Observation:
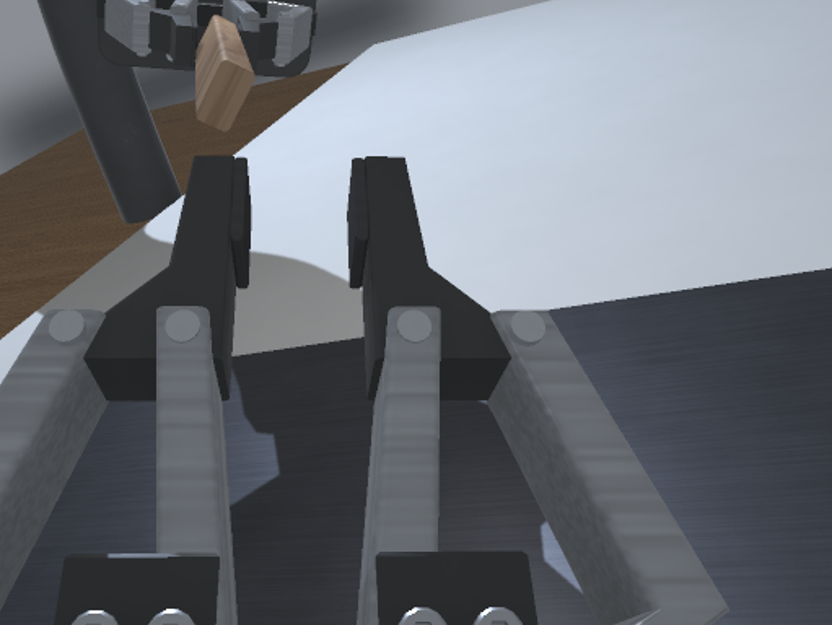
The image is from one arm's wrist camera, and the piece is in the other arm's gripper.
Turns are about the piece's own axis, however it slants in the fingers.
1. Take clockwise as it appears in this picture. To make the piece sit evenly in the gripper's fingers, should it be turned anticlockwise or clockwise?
Anticlockwise
